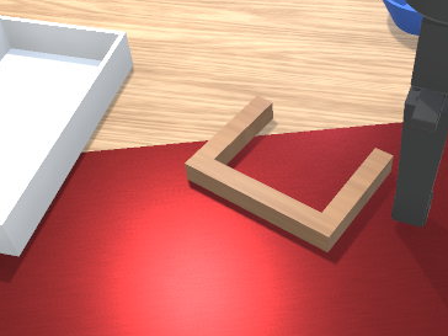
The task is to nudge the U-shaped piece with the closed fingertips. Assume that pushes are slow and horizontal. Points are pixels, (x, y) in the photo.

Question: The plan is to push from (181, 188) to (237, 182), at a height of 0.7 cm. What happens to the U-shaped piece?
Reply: It slides, and turns clockwise by about 10° (seen from above).
